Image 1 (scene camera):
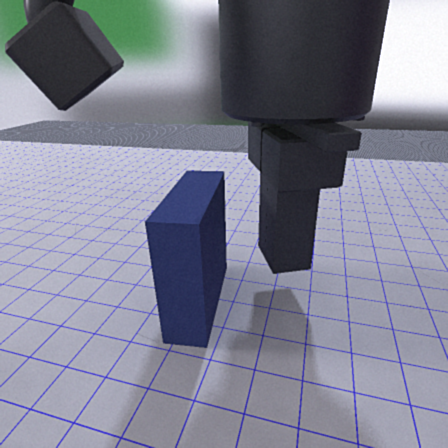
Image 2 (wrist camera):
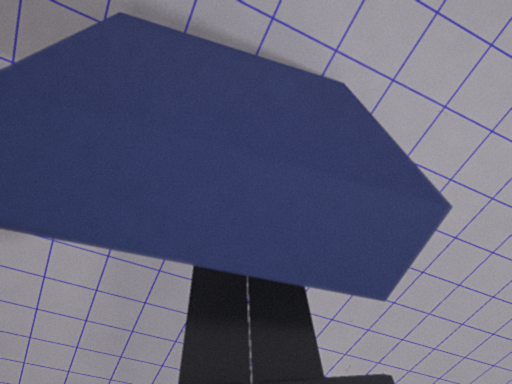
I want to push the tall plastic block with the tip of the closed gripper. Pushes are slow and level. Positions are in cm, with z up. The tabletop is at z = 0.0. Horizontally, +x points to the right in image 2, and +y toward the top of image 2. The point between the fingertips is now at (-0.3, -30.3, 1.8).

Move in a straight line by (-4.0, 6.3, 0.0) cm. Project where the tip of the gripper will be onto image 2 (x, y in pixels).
(46, 31)

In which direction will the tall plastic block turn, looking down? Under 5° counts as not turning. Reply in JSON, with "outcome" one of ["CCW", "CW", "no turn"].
{"outcome": "CW"}

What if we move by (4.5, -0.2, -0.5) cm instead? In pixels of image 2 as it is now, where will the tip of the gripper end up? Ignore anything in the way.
(385, 242)

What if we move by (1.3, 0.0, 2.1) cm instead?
(300, 307)

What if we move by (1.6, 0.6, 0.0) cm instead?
(301, 238)
